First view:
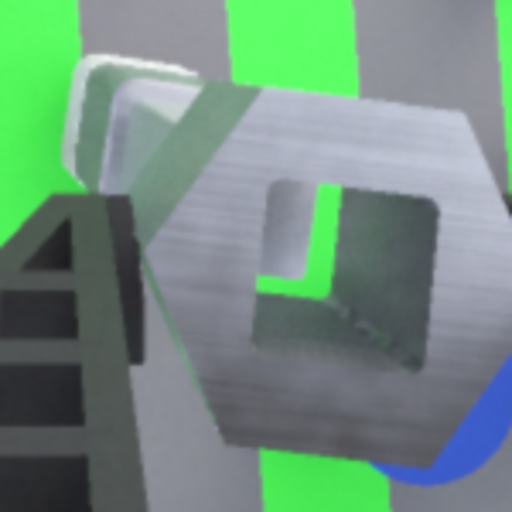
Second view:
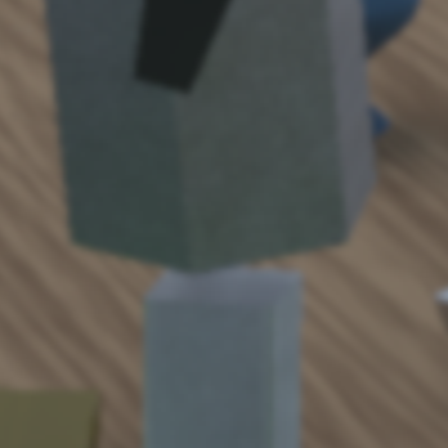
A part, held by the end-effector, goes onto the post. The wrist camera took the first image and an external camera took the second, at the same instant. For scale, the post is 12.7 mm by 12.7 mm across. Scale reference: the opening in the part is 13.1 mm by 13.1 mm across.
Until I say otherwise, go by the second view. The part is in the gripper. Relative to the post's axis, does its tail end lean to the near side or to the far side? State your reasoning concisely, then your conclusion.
If it were straight, the part would be seen about 75° from end-on
It's seen about 69° from end-on
Its tail end leans 75 - 69 = 6° to the near side, so its leading end points to the far side
So: Near side
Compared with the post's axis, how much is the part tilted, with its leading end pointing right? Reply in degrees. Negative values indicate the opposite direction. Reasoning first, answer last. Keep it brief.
Leading end at (224, 215)
10 mm back along its center line: (215, 115)
If it were straight, that would be at (225, 112)
The difference has a component of 9.6 px left
At about 10.7 px/mm, that's 9.6 / 10.7 = 0.9 mm
Its tail end leans asin(0.9 / 10) = 5° that way, so its leading end points right
So: 5
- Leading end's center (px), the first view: (270, 223)
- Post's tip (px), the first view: (253, 211)
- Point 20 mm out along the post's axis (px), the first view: (304, 247)
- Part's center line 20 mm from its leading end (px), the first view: (300, 244)
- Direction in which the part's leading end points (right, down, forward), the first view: [-0.02, 0.12, 0.99]
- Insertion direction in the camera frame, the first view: [-0.13, 0.04, 0.99]
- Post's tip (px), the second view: (223, 284)
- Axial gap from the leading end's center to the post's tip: 6.8 mm
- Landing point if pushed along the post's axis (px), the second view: (224, 284)
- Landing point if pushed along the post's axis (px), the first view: (253, 212)
